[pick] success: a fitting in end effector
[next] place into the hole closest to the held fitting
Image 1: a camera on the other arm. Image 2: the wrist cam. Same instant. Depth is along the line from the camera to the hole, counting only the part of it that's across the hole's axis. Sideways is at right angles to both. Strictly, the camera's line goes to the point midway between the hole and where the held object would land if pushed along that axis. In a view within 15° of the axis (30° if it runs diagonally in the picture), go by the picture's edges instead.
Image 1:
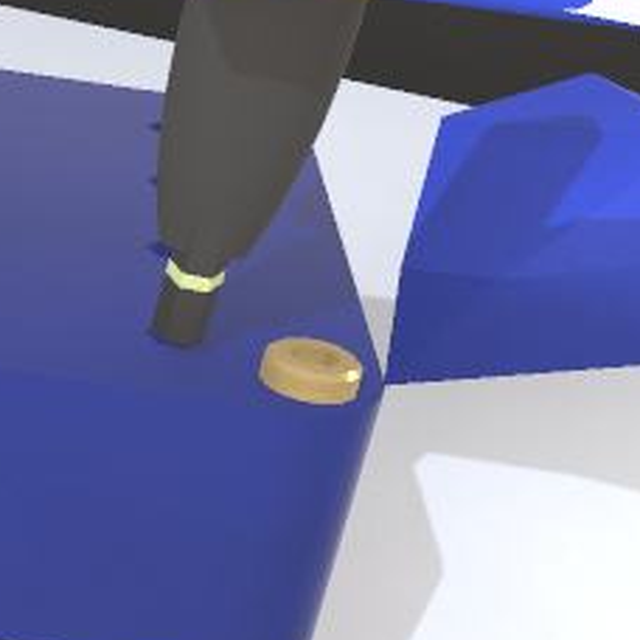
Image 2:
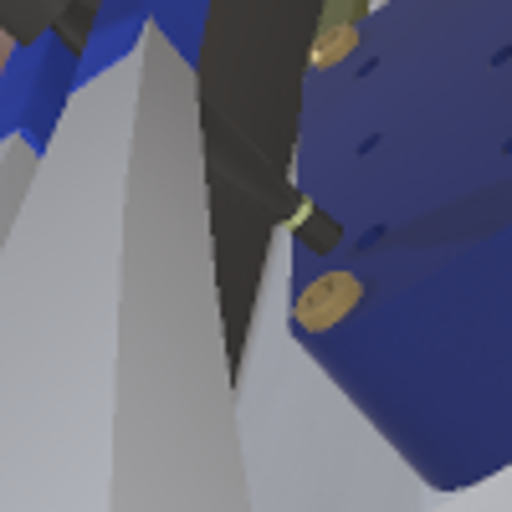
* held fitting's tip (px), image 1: [177, 331]
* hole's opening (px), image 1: [173, 336]
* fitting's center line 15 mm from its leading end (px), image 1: [236, 133]
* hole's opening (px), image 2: [370, 237]
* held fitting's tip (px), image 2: [331, 242]
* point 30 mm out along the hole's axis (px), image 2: [182, 9]
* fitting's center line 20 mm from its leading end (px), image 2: [182, 116]
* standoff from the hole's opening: 1.8 mm
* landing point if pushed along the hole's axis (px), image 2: [342, 254]
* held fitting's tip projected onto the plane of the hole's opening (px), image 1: [172, 355]
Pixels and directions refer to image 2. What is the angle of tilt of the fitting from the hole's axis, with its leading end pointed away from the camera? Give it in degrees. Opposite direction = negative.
0
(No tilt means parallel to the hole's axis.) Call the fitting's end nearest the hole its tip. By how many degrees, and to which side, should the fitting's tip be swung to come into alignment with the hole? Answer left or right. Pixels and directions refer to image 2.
9 degrees, left
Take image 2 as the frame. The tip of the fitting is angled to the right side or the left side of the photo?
It is angled to the right side.
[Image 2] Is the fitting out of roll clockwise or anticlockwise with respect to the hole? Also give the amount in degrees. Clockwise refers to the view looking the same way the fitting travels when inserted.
0°
